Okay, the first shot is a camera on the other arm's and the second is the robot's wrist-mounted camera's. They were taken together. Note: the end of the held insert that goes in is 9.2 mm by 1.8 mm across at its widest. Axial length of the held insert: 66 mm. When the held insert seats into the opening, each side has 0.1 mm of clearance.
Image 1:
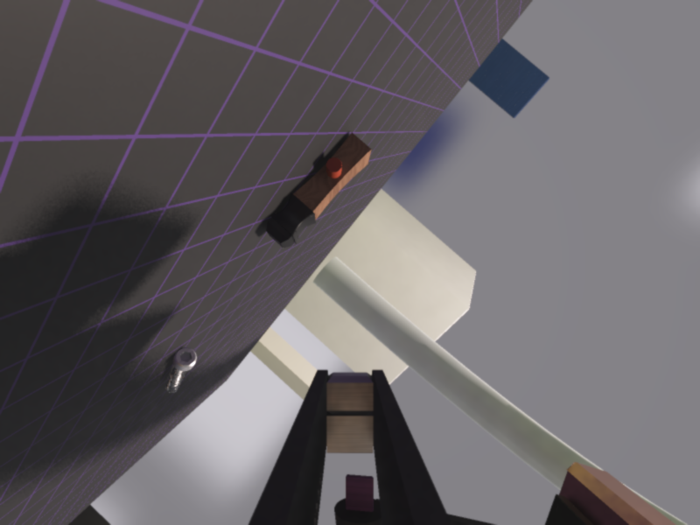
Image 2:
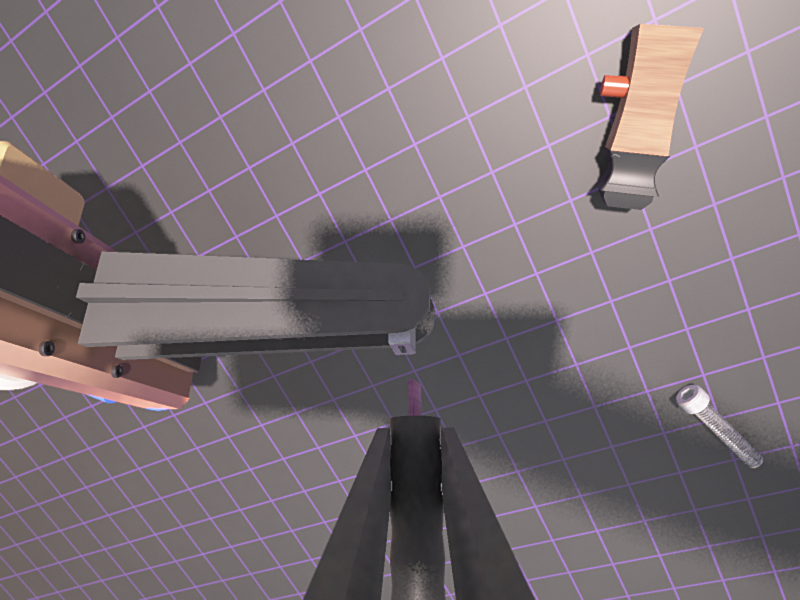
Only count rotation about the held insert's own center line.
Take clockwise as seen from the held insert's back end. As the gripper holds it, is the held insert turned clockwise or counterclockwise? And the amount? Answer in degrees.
Counterclockwise, 14.7°
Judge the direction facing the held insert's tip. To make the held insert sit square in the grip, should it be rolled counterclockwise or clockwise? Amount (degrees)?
Counterclockwise, 14.7°
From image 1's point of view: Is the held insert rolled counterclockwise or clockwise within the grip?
Clockwise
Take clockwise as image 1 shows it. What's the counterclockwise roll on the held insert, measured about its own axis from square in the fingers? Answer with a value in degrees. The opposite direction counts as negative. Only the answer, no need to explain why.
-14.7
